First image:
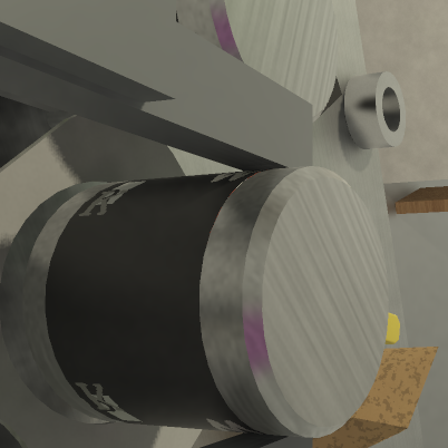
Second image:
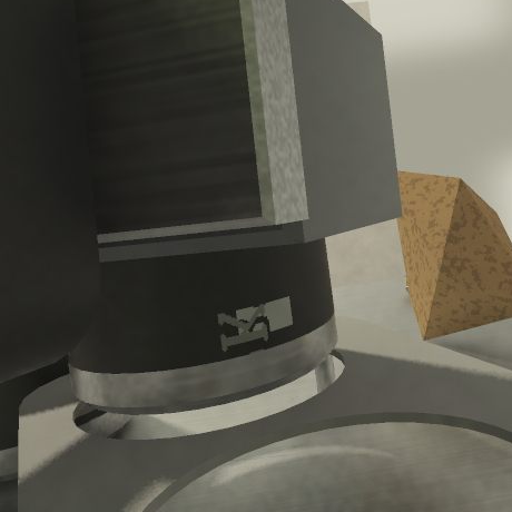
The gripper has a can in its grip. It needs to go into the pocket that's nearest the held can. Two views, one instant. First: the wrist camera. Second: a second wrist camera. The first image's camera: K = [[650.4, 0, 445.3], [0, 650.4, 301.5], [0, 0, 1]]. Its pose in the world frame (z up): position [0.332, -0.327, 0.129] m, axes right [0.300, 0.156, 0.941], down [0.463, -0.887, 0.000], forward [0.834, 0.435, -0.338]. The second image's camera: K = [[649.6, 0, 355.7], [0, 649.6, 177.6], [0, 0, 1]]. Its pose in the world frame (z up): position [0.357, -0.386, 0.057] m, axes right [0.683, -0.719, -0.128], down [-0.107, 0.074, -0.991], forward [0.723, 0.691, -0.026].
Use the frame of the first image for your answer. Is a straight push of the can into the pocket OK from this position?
Yes. It's lined up and straight, so slide it straight in.

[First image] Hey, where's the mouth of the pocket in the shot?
(116, 302)

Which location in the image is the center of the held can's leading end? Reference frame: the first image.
(127, 302)

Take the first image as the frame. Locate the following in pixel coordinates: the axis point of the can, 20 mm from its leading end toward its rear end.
(207, 302)

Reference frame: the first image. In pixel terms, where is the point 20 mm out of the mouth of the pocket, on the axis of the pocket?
(195, 302)

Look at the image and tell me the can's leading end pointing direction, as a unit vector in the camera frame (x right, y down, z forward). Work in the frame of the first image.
[-0.94, 0.00, 0.34]

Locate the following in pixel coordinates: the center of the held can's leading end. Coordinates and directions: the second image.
(212, 366)

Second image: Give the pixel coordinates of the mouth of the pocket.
(214, 380)

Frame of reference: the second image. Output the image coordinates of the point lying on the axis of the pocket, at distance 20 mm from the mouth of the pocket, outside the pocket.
(200, 275)

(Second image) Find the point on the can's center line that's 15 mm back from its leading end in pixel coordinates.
(201, 287)

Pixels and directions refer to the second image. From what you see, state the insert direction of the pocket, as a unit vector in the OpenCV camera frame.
[0.13, 0.99, 0.03]

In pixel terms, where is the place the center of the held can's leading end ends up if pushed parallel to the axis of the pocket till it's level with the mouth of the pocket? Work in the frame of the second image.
(214, 380)

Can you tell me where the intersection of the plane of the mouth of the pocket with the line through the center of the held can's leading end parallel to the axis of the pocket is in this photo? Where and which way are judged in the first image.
(117, 302)
